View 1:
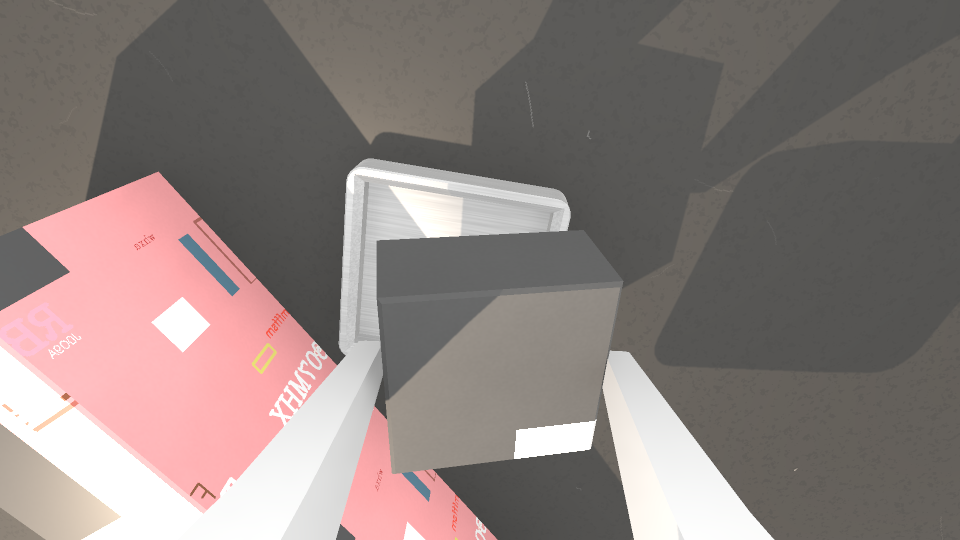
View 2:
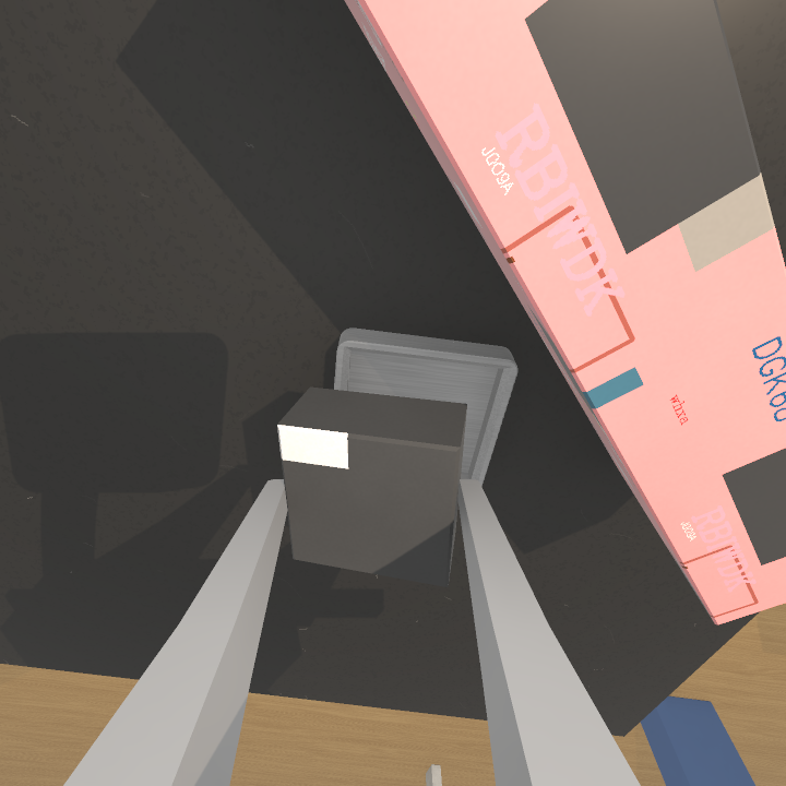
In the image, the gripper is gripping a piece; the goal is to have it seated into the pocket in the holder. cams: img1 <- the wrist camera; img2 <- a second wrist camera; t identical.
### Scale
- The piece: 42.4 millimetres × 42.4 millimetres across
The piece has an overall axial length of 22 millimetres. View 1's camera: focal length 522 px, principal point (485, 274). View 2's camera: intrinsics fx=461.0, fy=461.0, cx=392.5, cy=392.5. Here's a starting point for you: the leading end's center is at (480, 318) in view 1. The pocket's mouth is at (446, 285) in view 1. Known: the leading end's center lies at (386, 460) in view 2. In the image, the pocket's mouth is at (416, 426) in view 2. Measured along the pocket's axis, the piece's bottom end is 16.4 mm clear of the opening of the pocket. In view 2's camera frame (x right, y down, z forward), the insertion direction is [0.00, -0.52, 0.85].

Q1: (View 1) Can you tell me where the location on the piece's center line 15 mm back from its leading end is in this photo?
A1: (492, 362)
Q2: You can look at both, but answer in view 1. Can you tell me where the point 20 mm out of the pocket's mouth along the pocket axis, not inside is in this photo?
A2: (437, 326)
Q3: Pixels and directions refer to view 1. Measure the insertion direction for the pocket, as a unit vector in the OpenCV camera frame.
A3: [0.03, -0.42, 0.91]
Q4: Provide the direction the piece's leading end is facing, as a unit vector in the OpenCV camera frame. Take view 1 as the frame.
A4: [-0.18, -0.50, 0.85]
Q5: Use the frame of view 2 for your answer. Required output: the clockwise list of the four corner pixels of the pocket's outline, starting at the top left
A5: (350, 353), (505, 372), (470, 486), (338, 473)
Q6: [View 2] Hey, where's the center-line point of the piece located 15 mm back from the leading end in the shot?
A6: (373, 493)
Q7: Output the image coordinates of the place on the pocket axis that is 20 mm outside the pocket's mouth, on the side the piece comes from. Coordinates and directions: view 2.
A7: (419, 468)
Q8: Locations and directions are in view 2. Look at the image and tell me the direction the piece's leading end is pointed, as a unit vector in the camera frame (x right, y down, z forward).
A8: [0.21, -0.43, 0.88]
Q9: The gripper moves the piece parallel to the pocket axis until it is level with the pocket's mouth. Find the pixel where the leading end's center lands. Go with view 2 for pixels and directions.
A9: (387, 426)
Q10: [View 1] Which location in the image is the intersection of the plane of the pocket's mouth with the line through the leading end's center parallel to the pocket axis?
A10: (482, 286)
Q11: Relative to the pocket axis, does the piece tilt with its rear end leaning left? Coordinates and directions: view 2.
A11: Yes
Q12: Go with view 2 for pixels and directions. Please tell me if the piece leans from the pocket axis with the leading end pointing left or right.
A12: Right
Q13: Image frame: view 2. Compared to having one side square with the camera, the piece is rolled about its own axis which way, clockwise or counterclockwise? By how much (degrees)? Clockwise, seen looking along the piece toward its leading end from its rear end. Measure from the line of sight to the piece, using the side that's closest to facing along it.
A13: 18 deg counterclockwise
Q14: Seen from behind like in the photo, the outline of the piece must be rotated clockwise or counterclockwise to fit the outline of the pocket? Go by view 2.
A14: clockwise
